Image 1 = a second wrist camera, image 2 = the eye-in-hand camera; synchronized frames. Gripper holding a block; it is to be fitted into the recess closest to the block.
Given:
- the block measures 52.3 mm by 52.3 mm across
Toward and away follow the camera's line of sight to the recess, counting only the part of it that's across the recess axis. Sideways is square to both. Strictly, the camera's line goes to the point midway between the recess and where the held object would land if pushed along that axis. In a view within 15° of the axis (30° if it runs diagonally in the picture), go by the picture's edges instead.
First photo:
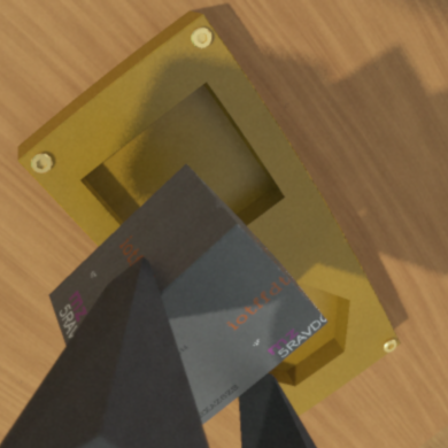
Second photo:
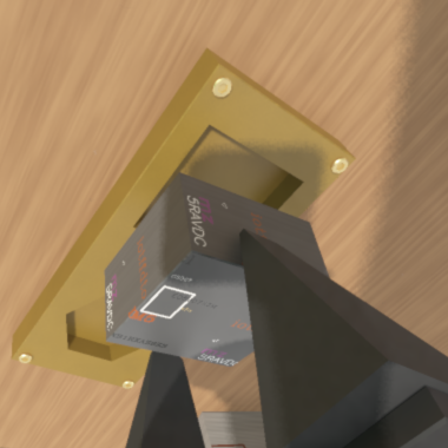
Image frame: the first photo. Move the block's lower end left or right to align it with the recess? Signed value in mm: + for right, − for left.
18.9
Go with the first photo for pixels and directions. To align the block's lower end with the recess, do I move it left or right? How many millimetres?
18.9 mm right
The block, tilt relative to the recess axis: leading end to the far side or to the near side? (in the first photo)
Near side
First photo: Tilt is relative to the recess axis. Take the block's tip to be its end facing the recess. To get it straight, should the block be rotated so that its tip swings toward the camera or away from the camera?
Away from the camera
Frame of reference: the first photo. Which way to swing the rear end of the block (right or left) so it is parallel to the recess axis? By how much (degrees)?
2.8° left
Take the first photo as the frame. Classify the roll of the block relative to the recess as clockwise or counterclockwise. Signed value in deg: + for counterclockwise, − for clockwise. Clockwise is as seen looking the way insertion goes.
6.3
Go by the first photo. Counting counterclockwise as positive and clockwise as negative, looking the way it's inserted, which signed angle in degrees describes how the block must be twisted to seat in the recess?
-6.3°
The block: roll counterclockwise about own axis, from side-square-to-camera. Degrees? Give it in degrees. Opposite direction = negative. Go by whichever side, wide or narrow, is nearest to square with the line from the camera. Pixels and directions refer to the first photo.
14.8
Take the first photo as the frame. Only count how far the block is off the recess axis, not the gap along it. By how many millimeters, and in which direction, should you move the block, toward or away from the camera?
4.2 mm toward the camera
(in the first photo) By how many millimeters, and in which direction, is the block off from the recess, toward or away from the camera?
4.2 mm away from the camera
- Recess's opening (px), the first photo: x=188, y=187
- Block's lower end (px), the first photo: x=171, y=275
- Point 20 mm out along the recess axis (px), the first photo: x=204, y=210
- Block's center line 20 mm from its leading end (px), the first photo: x=197, y=319
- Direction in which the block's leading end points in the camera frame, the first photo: [-0.27, -0.63, 0.73]
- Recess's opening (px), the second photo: x=217, y=204
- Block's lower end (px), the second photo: x=202, y=246
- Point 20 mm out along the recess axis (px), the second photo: x=231, y=233
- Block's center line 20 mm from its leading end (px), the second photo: x=210, y=292
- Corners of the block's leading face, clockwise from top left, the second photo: x=179, y=171, x=309, y=221, x=218, y=300, x=104, y=269
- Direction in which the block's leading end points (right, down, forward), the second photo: [-0.05, -0.81, 0.58]
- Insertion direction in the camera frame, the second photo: [-0.14, -0.68, 0.72]
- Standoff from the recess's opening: 36.9 mm
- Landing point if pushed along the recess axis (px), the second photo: x=179, y=189
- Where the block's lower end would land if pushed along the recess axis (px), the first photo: x=147, y=225
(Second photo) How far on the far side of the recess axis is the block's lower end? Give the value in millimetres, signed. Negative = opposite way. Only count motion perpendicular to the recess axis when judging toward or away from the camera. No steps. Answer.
-15.4
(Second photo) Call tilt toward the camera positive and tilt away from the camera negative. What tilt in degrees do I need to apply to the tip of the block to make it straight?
-7.5°
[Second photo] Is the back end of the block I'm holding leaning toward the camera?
No.
